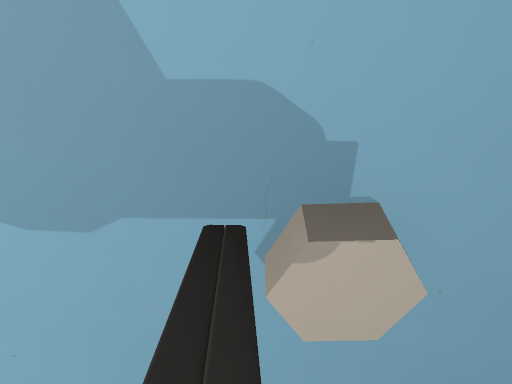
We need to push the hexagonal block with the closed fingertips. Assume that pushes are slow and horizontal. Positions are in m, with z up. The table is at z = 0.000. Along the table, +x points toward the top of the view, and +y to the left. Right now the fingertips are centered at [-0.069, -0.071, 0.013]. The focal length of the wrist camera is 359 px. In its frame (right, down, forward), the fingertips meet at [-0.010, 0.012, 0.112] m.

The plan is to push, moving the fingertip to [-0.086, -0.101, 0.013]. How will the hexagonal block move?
It slides along with almost no turn.

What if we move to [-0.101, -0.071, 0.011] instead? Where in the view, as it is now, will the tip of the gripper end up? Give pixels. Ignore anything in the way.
[229, 296]

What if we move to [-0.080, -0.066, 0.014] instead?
[211, 259]

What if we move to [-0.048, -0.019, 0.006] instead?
[51, 158]
